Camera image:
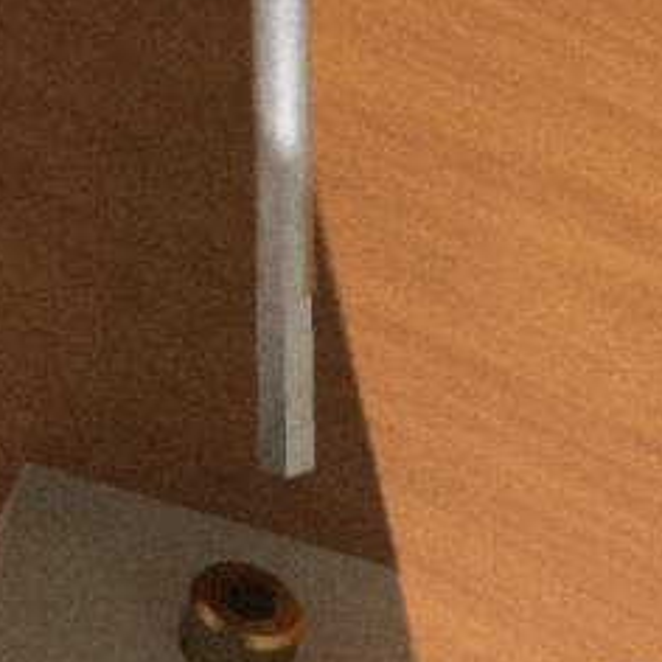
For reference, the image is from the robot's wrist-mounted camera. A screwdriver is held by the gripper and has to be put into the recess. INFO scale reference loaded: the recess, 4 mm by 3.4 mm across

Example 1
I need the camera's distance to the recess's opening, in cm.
7.0 cm
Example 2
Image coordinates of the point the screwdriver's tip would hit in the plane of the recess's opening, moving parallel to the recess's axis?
(248, 598)
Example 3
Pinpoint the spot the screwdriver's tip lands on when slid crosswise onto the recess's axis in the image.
(286, 462)
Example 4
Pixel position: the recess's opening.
(249, 597)
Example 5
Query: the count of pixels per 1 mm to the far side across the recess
11.2
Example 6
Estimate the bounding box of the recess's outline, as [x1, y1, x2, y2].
[219, 575, 277, 620]
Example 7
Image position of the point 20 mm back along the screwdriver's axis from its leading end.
(281, 114)
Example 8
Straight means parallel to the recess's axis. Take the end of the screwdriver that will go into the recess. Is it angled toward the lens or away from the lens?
Away from the lens
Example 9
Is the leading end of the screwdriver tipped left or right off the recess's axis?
Right
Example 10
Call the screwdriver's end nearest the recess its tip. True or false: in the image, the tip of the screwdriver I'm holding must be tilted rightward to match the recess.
False
